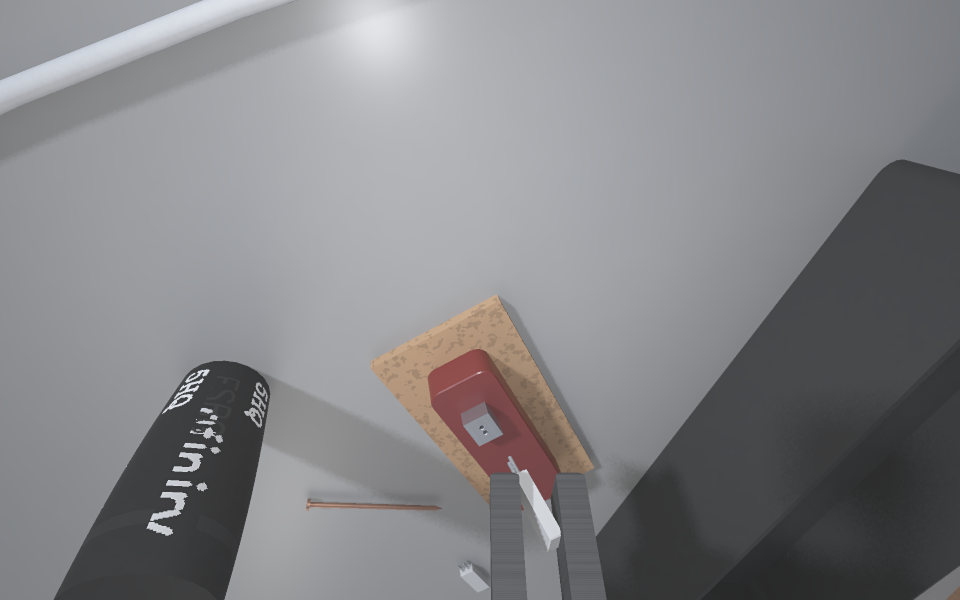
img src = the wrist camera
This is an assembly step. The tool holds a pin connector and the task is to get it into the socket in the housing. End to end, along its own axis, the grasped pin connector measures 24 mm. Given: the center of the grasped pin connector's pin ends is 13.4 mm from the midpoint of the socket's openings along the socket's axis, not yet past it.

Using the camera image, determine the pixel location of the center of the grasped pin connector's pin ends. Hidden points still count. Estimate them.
(509, 460)
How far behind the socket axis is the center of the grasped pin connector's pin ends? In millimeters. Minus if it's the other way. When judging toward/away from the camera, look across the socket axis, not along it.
-1
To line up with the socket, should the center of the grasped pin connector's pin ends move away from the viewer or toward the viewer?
away
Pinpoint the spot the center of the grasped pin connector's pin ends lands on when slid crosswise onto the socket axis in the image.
(493, 466)
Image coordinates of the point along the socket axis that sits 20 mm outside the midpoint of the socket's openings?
(498, 487)
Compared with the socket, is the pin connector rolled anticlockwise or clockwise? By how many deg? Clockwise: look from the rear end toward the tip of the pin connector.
Hard to tell from this view: probably between 42° clockwise and 14° clockwise. A closer look or another angle would help.
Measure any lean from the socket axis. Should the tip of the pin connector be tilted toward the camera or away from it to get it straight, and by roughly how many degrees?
Away from the camera, 8°
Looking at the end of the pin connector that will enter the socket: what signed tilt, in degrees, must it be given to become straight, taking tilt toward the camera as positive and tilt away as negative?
-8°
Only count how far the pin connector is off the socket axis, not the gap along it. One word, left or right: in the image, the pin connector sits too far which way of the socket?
right
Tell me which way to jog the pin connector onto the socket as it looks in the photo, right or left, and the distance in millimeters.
Left, 5 millimeters
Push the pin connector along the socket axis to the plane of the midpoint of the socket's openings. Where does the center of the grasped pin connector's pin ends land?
(498, 423)
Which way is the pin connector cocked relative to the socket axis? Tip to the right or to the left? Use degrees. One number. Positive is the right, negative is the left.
-11
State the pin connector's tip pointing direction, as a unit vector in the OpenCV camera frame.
[-0.39, -0.55, 0.73]
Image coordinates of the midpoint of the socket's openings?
(483, 430)
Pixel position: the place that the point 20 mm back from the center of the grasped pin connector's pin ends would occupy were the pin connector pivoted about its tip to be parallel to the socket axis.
(530, 527)
